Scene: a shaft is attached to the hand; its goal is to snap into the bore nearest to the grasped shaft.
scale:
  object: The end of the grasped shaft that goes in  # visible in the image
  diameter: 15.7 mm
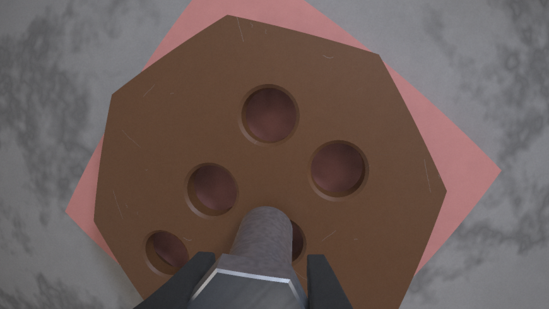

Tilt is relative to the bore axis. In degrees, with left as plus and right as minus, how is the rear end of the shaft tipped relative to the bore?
-4°
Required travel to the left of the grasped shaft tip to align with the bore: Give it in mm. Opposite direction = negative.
-4.5
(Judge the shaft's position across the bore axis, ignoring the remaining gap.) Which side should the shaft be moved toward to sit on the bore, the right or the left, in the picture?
right
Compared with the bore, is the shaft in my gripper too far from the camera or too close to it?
It's too close to the camera.
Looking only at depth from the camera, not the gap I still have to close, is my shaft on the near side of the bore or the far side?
It's on the near side.
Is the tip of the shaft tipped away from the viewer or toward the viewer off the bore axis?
Toward
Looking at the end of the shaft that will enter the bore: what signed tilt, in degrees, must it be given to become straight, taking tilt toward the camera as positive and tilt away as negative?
-3°
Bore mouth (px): [276, 243]
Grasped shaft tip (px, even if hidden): [266, 227]
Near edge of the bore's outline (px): [285, 220]
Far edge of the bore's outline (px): [269, 265]
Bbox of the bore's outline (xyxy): [251, 219, 303, 267]
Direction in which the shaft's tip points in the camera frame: [0.00, -0.18, 0.98]
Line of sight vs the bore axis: 24 degrees
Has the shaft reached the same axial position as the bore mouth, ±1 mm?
Yes
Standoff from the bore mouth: 0.7 mm
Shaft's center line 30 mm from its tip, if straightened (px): [247, 273]
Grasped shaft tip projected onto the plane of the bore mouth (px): [267, 227]
